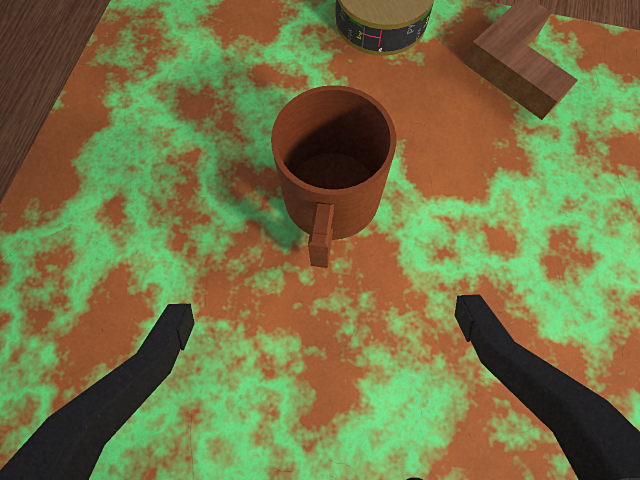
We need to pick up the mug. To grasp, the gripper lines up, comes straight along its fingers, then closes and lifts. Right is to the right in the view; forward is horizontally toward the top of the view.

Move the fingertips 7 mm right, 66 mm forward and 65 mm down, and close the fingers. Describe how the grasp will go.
The fingers miss it, and close on air.
